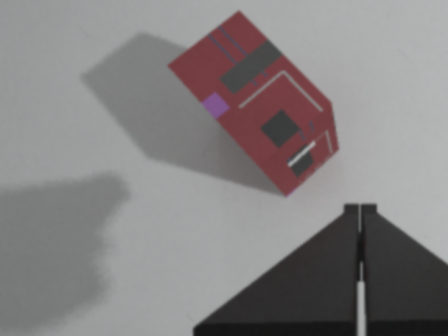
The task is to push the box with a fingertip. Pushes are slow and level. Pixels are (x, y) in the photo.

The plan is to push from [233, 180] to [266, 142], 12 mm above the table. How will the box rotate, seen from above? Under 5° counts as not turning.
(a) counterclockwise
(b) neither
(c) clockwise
b
